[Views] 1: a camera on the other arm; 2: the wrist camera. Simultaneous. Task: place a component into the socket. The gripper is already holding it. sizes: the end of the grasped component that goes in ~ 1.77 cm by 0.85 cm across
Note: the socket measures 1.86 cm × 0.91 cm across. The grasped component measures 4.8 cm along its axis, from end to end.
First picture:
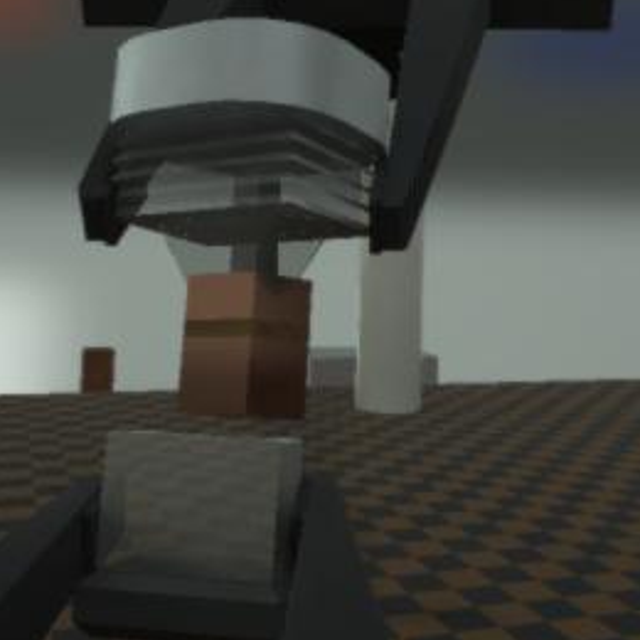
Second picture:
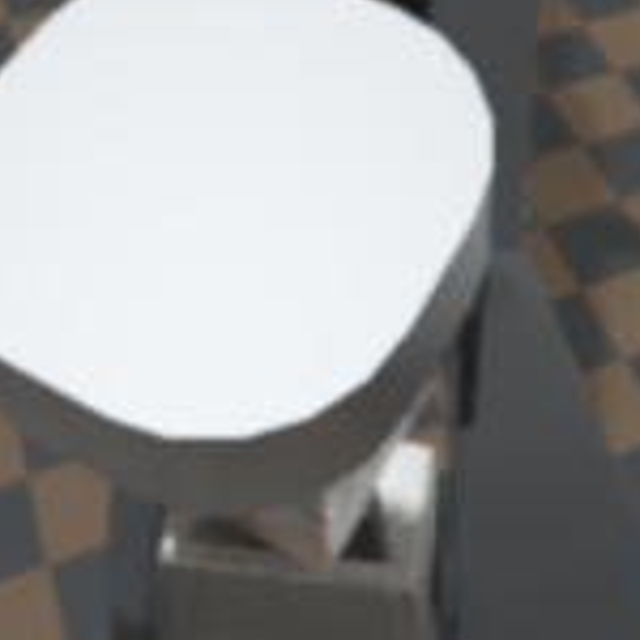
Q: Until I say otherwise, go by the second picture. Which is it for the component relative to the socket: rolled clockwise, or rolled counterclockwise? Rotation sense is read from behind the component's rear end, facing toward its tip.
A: clockwise
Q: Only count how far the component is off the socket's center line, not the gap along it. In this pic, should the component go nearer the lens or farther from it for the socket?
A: Nearer
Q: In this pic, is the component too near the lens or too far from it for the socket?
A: Too far
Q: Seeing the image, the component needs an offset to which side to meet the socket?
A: The right
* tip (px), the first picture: (229, 417)
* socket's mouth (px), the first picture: (208, 434)
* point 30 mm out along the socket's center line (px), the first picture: (227, 209)
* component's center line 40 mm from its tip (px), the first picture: (252, 124)
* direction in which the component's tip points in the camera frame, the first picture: [-0.05, 0.97, -0.25]
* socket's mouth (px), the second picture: (299, 500)
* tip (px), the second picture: (267, 485)
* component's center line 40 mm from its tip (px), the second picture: (222, 229)
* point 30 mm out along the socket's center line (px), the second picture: (272, 323)
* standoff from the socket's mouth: 2.3 mm
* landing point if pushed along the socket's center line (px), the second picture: (269, 497)
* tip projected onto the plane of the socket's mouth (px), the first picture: (228, 435)
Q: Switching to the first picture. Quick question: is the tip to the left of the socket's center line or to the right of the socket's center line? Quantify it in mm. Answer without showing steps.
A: right, 2.6 mm
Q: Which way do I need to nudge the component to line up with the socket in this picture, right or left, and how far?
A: Left, 2.6 mm
